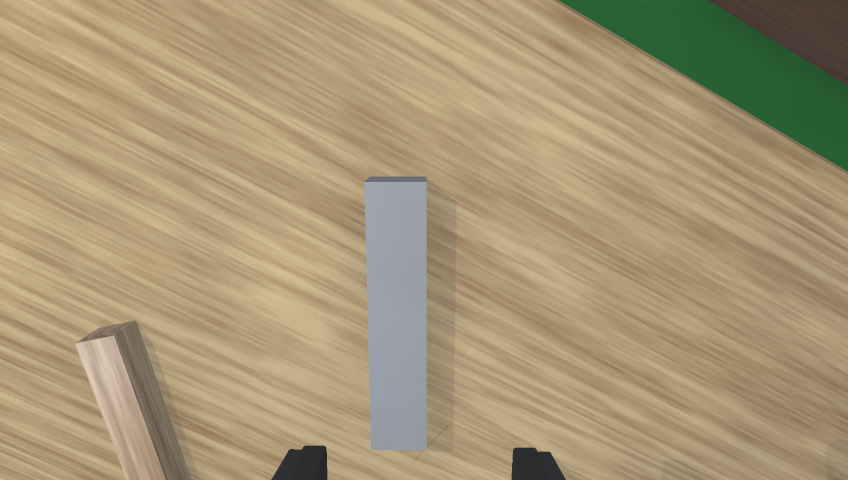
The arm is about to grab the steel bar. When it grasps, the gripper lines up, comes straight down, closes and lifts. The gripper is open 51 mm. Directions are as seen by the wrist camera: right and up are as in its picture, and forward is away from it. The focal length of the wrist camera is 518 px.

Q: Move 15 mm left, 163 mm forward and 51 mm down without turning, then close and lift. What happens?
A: It swings in the fingers, since they grip too far from its center of mass.

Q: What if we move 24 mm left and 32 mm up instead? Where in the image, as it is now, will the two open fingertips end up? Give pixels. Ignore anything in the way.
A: (240, 361) and (424, 363)

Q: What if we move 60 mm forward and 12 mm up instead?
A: (356, 377) and (485, 378)

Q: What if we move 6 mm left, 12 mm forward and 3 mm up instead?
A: (315, 449) and (484, 450)
